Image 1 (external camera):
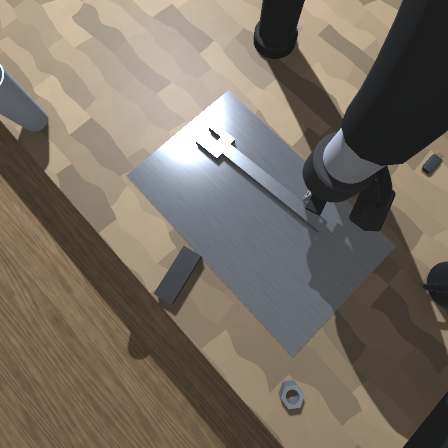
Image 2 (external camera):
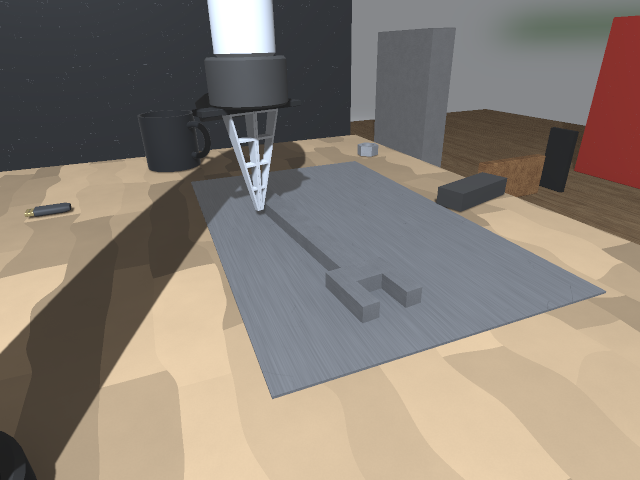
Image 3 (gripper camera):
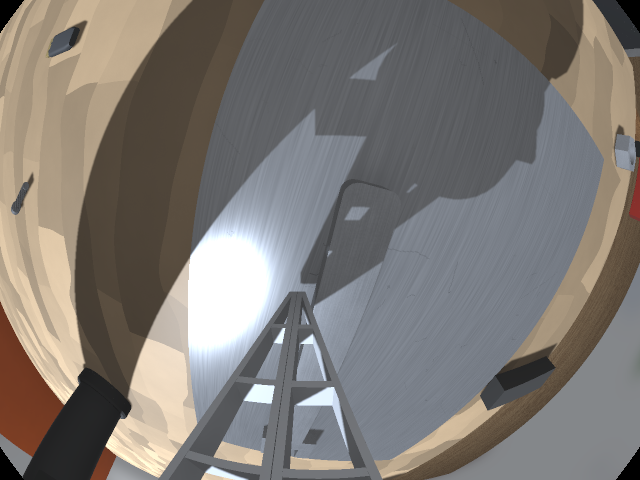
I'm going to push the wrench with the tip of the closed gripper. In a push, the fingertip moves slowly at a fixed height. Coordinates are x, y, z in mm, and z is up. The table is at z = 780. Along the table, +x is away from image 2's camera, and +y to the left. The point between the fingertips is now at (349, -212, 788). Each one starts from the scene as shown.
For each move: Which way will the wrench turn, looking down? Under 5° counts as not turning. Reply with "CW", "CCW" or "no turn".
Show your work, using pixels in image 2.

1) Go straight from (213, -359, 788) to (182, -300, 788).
Center of mass: (312, 238)
Path: (412, 265) to (344, 286)
Looking along the push, its line passes 92 mm left of the center of mass.
Pushing on the left turns it clockwise.
Answer: CW

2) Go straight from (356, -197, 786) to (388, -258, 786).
Center of mass: (312, 238)
Path: (247, 209) to (301, 198)
Looking along the push, its line passes 110 mm left of the center of mass.
Pushing on the left turns it clockwise.
Answer: CW

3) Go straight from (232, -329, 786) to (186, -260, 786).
Center of mass: (312, 238)
Path: (373, 257) to (292, 286)
Looking along the push, its line passes 64 mm left of the center of mass.
Pushing on the left turns it clockwise.
Answer: CW
